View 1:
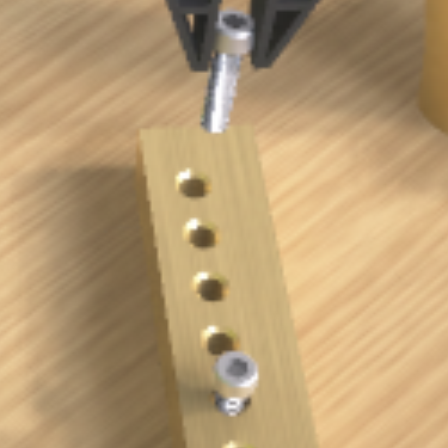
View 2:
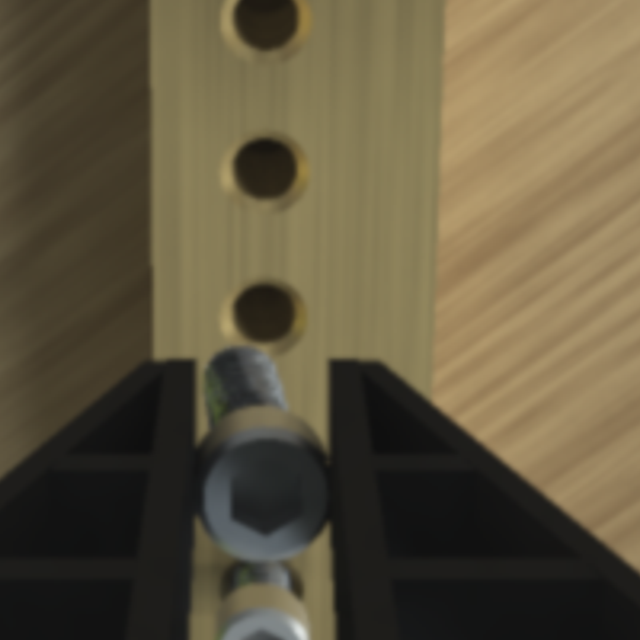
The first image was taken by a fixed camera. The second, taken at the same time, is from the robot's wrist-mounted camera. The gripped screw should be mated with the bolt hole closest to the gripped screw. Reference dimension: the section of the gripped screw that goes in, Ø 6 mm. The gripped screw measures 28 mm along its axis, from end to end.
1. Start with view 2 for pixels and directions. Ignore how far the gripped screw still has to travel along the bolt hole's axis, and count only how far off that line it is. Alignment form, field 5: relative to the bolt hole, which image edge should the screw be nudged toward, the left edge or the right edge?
Right edge
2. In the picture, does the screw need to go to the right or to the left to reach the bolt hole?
It needs to go to the right.
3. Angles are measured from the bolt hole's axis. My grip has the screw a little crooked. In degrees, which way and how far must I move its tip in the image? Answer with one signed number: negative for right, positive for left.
-4°
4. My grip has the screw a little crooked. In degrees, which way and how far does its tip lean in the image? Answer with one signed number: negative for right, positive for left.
4°
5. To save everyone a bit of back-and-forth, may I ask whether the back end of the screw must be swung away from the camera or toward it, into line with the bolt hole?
Away
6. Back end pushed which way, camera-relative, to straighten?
Away from the camera.
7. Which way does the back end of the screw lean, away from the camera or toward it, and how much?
Toward the camera, 8 degrees.
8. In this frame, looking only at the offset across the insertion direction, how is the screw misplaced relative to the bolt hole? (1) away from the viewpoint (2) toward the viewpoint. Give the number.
1
